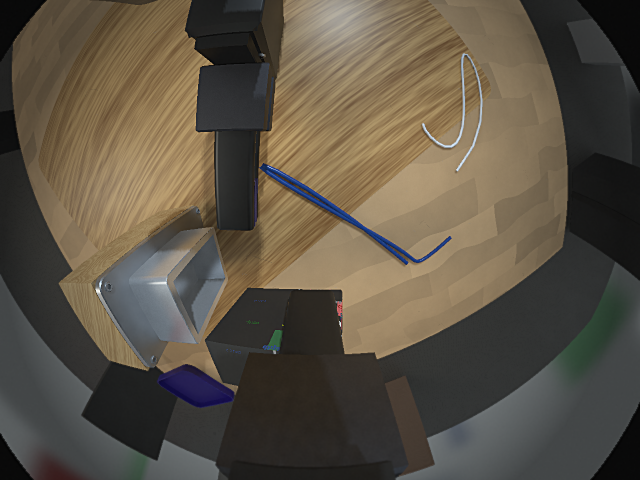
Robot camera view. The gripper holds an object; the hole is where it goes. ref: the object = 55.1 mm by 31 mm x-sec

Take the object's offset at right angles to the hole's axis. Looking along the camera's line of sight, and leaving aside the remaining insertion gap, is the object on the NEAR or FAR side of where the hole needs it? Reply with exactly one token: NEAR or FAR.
NEAR
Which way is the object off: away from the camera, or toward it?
toward
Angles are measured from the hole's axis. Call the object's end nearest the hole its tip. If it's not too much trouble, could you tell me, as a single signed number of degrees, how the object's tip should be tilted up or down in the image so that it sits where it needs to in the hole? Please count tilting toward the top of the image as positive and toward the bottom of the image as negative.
-6°
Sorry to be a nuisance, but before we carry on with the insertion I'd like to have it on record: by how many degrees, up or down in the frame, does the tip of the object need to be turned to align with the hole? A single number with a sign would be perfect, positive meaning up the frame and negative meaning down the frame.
-6°
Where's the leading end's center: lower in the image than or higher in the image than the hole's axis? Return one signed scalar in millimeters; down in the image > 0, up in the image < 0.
32.7
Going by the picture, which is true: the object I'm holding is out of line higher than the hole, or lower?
lower
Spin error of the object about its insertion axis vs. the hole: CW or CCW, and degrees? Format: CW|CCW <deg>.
CW 9
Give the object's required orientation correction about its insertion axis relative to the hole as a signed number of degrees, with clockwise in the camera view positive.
-9°
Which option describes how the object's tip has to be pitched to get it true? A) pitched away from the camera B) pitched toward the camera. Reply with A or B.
B
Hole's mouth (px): (204, 279)
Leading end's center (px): (233, 331)
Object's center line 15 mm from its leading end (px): (257, 334)
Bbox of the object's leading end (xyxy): [204, 289, 253, 380]
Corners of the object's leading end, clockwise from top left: (246, 289), (253, 325), (221, 380), (204, 340)
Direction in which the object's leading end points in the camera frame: [-0.99, 0.02, 0.15]
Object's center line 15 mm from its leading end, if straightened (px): (258, 331)
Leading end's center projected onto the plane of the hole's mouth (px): (202, 330)
